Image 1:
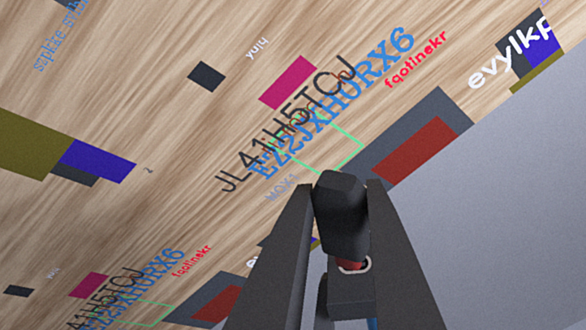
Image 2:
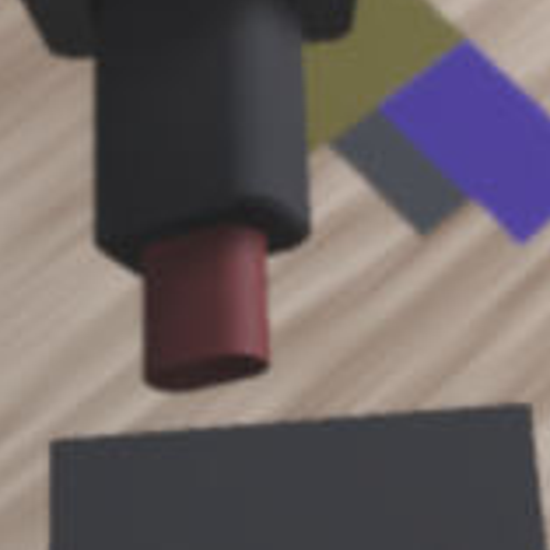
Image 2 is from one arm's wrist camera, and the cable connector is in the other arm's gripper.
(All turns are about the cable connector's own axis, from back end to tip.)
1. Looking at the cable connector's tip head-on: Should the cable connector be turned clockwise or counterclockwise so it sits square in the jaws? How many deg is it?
22 degrees clockwise
